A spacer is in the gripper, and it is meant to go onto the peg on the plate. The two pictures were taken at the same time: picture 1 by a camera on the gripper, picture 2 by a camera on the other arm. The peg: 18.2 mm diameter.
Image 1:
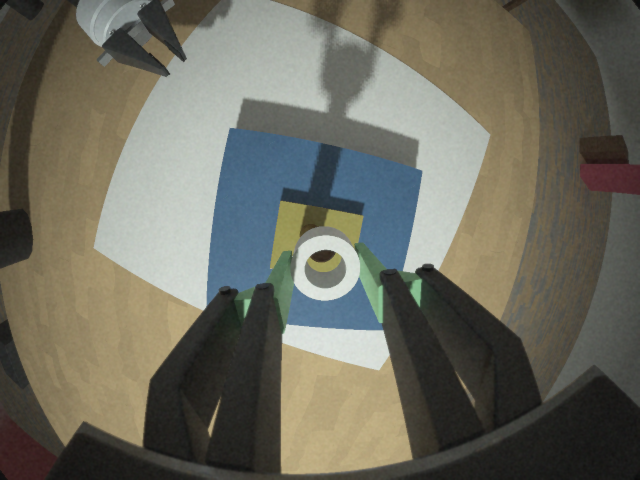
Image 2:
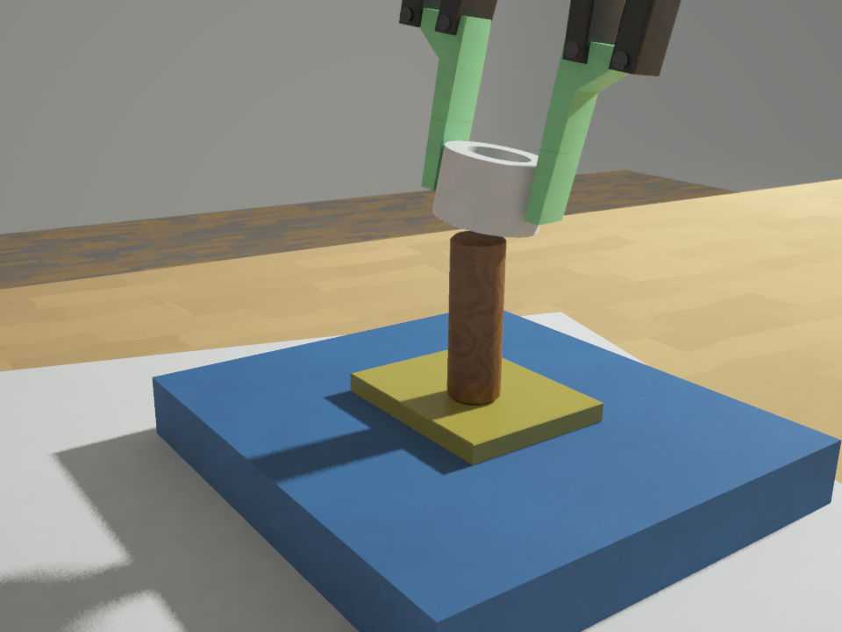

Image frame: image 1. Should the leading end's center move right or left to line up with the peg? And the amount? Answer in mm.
0 mm
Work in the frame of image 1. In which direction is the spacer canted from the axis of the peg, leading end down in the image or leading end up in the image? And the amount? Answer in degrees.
up, 5°
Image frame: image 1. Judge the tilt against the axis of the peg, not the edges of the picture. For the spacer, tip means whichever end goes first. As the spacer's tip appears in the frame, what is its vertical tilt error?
Tip tilted up
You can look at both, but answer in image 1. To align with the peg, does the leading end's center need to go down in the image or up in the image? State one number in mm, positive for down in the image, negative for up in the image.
-3
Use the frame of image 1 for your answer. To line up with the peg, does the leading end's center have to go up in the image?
yes
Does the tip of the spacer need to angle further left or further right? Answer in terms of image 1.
Further left
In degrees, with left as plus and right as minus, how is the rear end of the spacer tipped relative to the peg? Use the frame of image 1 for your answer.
+8°
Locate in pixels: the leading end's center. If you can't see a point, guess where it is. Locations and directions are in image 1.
(323, 255)
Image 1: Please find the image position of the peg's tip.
(322, 248)
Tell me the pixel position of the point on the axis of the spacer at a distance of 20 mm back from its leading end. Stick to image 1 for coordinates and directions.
(325, 268)
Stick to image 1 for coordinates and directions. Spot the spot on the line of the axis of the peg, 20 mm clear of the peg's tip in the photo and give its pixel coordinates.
(329, 256)
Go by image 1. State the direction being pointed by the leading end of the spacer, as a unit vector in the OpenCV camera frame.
[-0.02, -0.25, 0.97]
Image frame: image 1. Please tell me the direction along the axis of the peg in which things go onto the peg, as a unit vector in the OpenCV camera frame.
[-0.16, -0.16, 0.97]
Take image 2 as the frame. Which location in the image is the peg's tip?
(478, 235)
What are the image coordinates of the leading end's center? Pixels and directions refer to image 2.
(485, 221)
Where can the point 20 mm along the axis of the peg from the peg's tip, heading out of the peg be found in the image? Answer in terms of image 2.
(480, 173)
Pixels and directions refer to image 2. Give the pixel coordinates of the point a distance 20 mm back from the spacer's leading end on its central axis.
(497, 160)
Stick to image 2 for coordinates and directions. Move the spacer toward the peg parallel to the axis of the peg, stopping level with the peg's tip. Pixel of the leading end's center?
(484, 233)
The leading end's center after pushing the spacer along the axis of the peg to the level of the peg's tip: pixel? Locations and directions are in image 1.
(322, 254)
